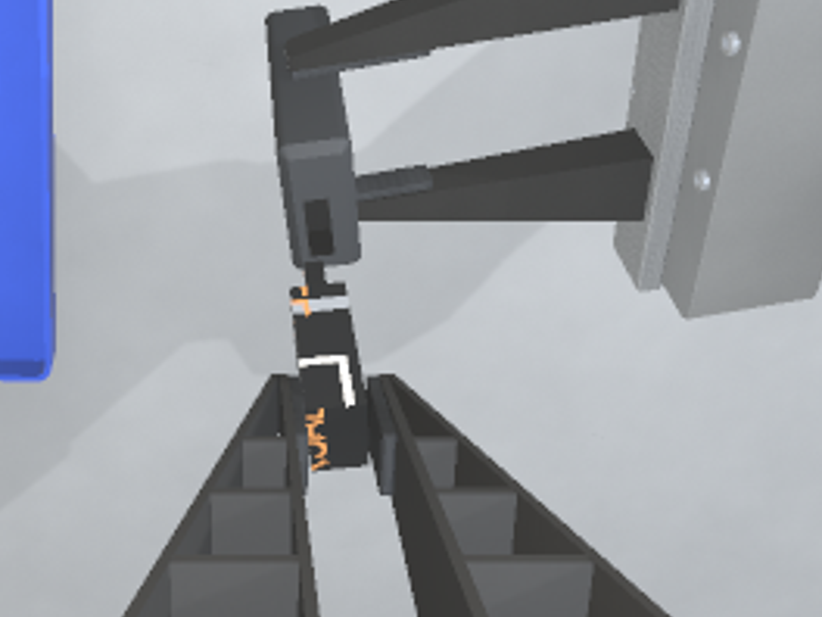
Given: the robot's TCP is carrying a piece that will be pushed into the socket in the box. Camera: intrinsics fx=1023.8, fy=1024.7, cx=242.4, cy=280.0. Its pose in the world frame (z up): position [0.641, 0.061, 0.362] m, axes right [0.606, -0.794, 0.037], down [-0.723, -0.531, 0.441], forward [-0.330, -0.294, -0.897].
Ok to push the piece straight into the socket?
No. Turn the piece 2 degrees anticlockwise, as seen from its back end. Shift the piece 2.2 mm to the right and 2.4 mm further from the camera. Then push it straight in.
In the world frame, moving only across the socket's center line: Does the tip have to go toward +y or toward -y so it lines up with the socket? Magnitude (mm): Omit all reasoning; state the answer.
-y, 3.2 mm
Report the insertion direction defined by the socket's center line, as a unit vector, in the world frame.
[0.24, 0.17, -0.95]
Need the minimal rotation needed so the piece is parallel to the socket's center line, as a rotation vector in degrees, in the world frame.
[-2, 0, -1]
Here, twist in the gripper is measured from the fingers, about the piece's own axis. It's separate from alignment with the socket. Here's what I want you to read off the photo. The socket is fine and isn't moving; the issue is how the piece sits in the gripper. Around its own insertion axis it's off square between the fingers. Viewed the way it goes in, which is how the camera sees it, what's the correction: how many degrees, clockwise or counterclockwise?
6 degrees clockwise
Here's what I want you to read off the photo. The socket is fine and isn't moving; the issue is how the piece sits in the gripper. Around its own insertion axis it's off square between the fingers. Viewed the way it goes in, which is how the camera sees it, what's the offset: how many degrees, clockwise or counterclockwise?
6 degrees counterclockwise
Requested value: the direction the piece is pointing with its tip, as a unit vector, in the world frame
[0.23, 0.21, -0.95]
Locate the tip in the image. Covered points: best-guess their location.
[314, 285]
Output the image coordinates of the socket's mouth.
[319, 228]
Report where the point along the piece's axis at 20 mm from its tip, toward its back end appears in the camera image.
[327, 366]
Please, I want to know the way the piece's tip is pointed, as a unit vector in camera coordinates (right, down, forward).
[-0.06, -0.70, 0.71]
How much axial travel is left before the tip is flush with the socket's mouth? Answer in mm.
18.9 mm
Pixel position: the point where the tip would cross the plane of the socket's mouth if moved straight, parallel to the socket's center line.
[307, 221]
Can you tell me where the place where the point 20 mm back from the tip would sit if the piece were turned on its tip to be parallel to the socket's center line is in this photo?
[323, 365]
